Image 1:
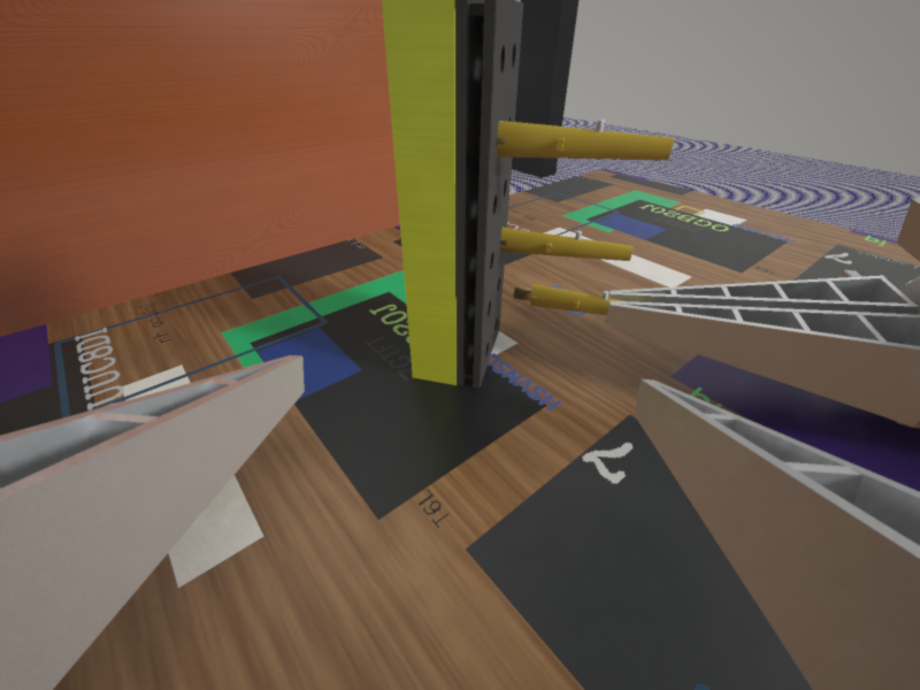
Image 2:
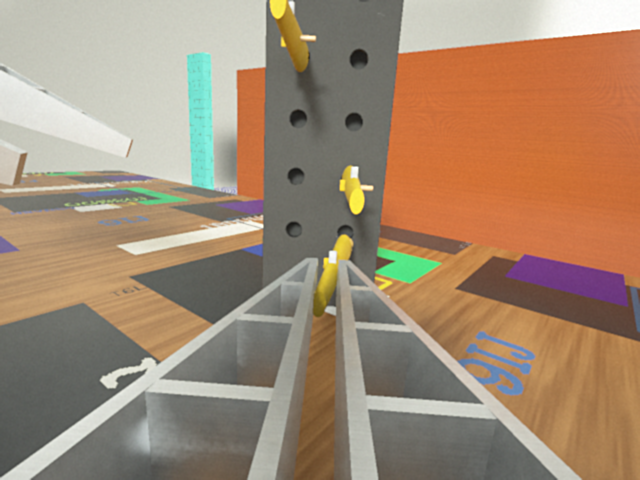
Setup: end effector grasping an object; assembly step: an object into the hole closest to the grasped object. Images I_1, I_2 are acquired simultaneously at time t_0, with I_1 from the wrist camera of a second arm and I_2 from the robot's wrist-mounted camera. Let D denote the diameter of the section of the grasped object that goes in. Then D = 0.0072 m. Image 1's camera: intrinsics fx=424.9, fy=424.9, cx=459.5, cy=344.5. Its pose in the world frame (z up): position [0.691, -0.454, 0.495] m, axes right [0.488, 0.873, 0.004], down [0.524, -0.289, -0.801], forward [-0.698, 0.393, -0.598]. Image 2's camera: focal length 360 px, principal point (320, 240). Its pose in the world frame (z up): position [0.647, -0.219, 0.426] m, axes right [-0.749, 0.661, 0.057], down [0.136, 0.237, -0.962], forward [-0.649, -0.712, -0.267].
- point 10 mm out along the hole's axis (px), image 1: (517, 287)
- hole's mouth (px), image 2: (345, 232)
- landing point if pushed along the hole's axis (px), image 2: (344, 238)
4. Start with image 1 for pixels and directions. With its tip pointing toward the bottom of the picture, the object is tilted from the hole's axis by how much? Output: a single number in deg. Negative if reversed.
-1.7
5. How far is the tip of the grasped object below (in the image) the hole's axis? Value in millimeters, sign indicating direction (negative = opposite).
+2.6
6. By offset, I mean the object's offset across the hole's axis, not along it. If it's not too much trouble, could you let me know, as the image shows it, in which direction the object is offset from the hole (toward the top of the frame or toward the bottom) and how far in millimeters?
Toward the bottom of the frame, 2.6 mm
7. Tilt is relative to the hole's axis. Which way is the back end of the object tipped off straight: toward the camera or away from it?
The back end is tipped toward the camera.
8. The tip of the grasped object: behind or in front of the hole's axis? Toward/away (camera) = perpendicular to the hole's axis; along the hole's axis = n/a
behind
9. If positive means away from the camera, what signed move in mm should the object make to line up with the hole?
-1.5 mm
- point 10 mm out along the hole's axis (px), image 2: (345, 238)
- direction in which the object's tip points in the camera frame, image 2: [0.17, -0.22, 0.96]
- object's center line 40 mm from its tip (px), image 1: (591, 304)
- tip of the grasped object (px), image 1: (515, 291)
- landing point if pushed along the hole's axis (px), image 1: (498, 289)
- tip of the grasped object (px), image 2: (345, 244)
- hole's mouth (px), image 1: (498, 284)
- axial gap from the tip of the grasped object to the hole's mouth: 9.4 mm
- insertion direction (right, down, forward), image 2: [0.04, -0.26, 0.96]
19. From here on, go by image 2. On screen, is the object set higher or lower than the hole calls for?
lower
